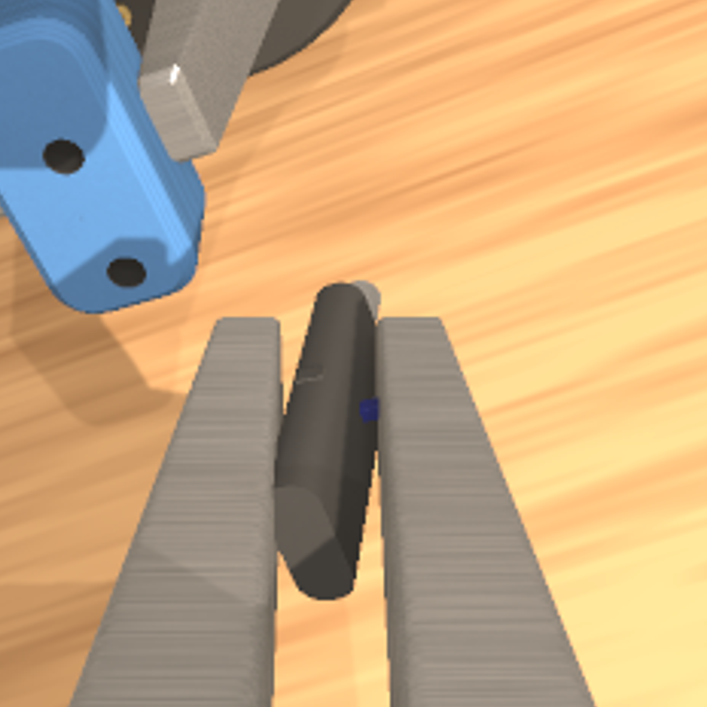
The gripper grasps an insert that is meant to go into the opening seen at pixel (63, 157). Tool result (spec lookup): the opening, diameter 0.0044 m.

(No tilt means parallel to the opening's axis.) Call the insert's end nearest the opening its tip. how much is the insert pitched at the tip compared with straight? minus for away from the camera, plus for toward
-2°
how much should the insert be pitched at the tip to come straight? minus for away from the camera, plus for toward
+2°
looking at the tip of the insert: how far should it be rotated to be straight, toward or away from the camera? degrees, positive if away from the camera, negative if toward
-2°
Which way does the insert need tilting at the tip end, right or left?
Left
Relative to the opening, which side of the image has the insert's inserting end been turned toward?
Right
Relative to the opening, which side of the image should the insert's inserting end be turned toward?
Left
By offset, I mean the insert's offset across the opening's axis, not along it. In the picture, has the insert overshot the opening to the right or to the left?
It has overshot to the right.
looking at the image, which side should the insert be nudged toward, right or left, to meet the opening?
left
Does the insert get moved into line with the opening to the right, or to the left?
left
